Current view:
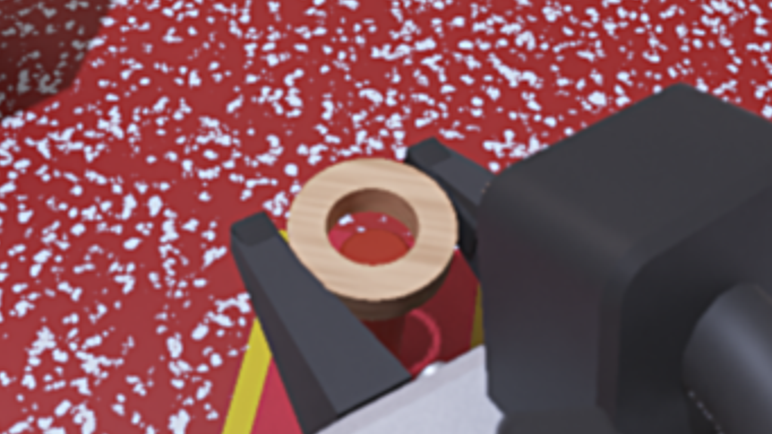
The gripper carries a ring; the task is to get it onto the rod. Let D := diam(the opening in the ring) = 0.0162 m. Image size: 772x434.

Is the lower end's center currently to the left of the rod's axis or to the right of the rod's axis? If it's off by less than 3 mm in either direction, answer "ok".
ok

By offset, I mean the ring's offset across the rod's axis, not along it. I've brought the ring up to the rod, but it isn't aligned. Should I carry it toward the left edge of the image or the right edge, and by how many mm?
The right edge, 1.0 mm

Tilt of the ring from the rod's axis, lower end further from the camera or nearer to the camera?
further

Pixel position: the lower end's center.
[370, 249]

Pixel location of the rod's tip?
[375, 255]

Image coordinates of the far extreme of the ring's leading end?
[376, 183]

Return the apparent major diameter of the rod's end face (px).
64 px

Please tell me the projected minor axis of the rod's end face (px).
52 px

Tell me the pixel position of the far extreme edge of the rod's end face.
[377, 229]

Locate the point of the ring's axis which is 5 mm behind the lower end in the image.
[371, 233]

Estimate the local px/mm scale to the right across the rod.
5.6

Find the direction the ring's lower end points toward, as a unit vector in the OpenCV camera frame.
[0.10, 0.64, 0.76]

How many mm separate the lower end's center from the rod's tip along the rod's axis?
2.4 mm

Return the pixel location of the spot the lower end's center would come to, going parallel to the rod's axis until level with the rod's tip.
[370, 257]

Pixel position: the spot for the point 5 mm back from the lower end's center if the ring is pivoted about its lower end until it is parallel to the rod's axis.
[372, 232]
